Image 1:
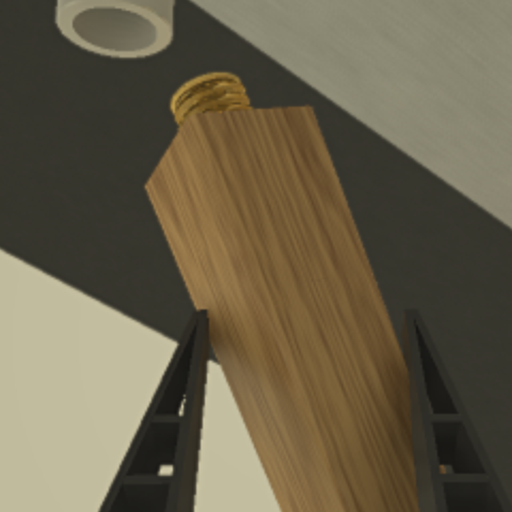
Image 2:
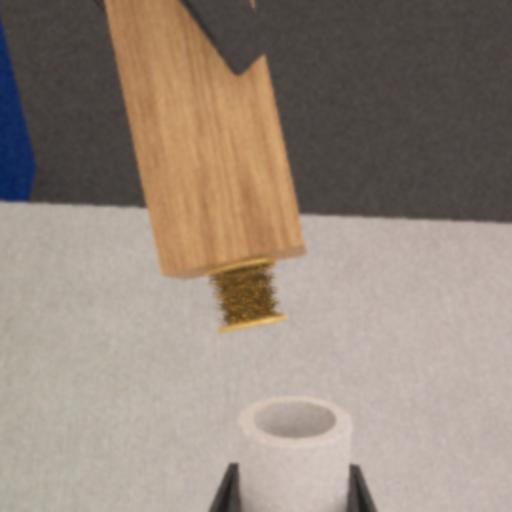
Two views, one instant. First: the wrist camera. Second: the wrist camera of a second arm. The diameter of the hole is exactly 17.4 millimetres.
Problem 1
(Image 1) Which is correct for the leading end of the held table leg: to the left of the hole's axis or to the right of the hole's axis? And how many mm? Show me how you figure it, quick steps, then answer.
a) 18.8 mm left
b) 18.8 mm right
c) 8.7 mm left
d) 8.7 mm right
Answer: Tip at (205, 93), hole at (115, 30)
Gap along the axis ≈ 13.7 mm
Pushed straight in, it lands at (206, 32)
Its miss has a component of 91.4 px right
Scale that way ≈ 4.87 px/mm
Offset = 91.4 / 4.87 = 18.8 mm
So: b
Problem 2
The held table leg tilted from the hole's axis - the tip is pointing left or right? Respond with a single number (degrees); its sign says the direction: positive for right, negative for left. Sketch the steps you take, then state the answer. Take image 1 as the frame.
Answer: Tip at (205, 93)
50 mm back along its center line: (291, 311)
If it were straight, that would be at (201, 329)
The difference has a component of 86.6 px right
At about 4.99 px/mm, that's 86.6 / 4.99 = 17.4 mm
Its rear end leans asin(17.4 / 50) = 20° that way, so its tip points left
So: -20
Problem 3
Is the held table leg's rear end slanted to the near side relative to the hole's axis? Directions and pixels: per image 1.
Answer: Yes
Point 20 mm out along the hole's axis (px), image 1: (112, 120)
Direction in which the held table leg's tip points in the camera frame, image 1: [-0.36, -0.92, 0.15]
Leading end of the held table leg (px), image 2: (253, 326)
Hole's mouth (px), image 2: (294, 418)
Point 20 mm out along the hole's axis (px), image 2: (296, 324)
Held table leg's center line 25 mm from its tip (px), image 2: (227, 204)
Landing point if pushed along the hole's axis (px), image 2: (254, 385)
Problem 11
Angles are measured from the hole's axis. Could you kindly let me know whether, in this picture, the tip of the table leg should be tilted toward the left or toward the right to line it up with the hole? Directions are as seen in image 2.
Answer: The tip should be tilted toward the left.
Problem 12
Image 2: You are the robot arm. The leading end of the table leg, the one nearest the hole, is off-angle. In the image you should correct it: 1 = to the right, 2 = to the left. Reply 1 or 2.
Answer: 2
